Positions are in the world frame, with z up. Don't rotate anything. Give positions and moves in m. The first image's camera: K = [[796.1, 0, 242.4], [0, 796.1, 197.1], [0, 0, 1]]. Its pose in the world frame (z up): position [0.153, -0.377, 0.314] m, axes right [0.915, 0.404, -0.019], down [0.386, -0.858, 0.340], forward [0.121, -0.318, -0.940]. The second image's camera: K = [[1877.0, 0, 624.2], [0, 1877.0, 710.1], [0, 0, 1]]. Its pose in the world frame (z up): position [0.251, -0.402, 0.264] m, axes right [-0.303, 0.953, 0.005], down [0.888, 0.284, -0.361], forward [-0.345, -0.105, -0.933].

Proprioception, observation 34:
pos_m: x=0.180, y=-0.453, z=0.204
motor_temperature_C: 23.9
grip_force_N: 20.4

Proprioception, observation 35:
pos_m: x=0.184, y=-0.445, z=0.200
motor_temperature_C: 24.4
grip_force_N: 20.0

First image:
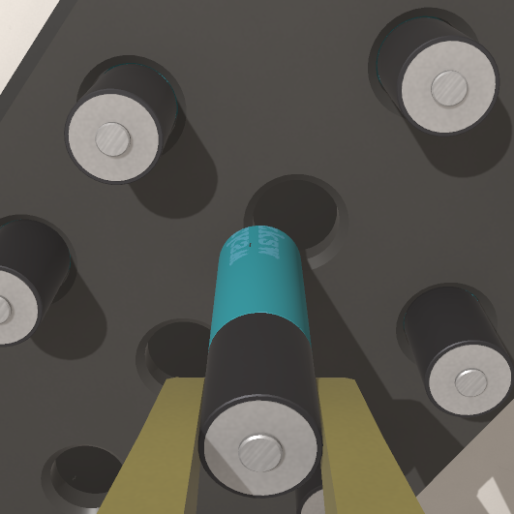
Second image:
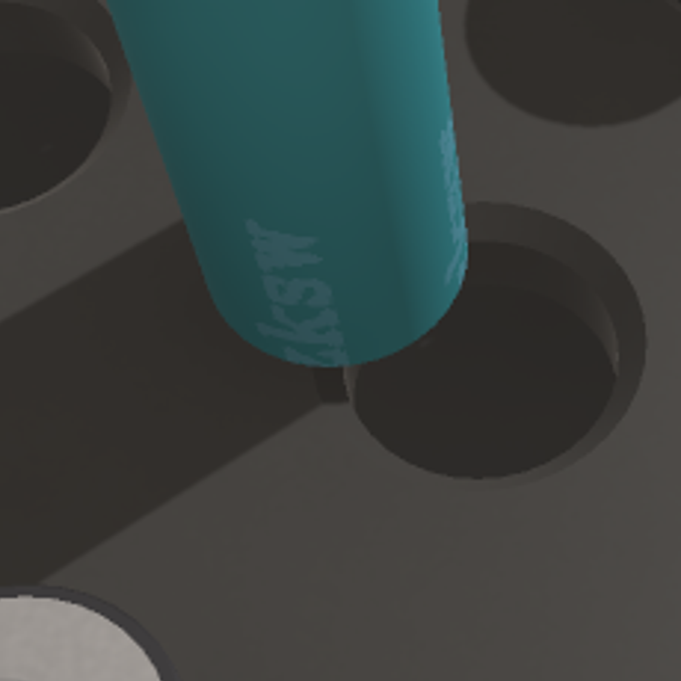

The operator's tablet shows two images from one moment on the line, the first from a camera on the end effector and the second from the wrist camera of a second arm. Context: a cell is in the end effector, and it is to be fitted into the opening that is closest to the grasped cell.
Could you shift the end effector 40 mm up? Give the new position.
x=0.184, y=-0.445, z=0.240
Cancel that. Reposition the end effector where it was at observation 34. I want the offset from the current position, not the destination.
x=-0.004, y=-0.008, z=0.004
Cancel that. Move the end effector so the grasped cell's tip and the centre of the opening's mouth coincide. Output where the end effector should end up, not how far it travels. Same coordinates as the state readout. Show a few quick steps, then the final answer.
Now at x=0.184, y=-0.445, z=0.200
Move by x=0.003, y=0.012, z=0.000
x: 0.184 + 0.003 = 0.187
y: -0.445 + 0.012 = -0.433
z: 0.200 + 0.000 = 0.200
Answer: x=0.187, y=-0.433, z=0.200
